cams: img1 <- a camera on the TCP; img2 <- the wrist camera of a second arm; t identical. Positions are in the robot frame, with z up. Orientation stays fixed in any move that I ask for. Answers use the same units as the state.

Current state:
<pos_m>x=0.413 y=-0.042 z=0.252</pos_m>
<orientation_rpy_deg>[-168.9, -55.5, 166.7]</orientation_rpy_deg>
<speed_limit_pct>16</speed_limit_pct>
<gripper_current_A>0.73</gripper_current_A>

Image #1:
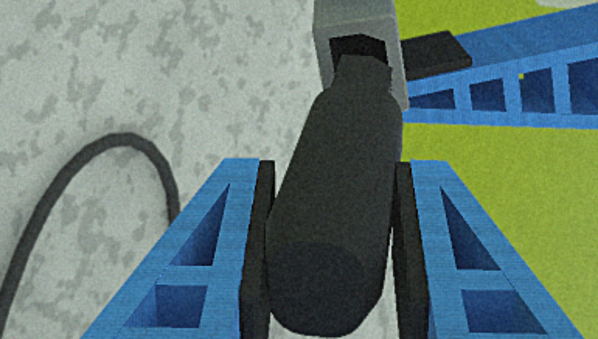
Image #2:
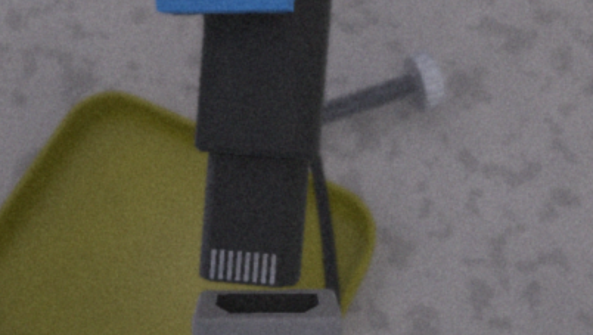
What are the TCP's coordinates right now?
x=0.413 y=-0.042 z=0.252

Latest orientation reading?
[-168.9, -55.5, 166.7]

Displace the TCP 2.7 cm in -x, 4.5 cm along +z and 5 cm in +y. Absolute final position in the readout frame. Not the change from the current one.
x=0.386 y=0.008 z=0.297
